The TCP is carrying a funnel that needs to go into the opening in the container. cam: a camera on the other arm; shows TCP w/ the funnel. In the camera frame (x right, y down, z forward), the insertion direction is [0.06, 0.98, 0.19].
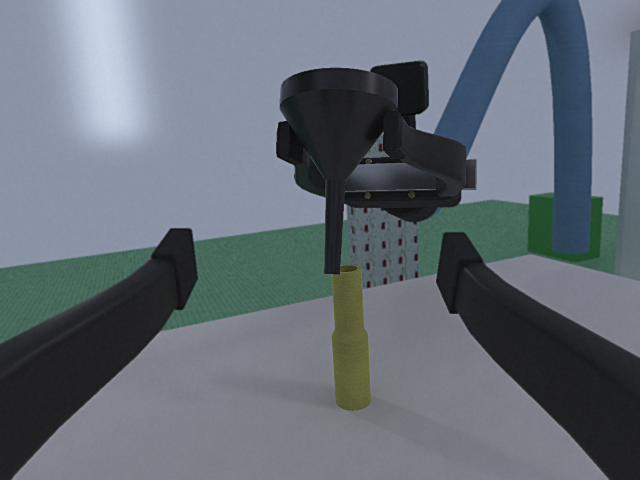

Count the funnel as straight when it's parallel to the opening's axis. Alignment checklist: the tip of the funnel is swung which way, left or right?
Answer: left
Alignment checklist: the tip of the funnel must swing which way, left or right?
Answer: right
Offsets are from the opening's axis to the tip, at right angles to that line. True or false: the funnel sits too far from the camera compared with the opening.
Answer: False
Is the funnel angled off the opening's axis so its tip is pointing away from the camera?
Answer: no
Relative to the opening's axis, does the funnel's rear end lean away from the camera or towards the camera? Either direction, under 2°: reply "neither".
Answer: away
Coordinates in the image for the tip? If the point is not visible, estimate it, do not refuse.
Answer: x=332, y=273
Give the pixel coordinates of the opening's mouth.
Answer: x=346, y=268
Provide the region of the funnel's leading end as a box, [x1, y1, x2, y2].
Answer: [324, 273, 340, 274]
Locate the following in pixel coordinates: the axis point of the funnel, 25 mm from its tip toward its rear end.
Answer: x=333, y=224
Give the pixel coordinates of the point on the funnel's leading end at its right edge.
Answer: x=340, y=274
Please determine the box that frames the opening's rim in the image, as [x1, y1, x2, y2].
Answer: [335, 265, 357, 271]
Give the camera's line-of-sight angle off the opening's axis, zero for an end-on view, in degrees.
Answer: 74
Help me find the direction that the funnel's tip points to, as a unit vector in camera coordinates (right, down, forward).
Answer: [-0.04, 1.00, -0.07]
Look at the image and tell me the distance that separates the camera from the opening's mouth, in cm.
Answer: 24.7 cm
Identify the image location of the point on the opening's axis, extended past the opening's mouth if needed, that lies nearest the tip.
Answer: x=346, y=262
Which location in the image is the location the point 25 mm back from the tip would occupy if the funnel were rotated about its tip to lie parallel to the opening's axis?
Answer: x=329, y=225
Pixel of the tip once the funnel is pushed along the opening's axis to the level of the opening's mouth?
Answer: x=332, y=280
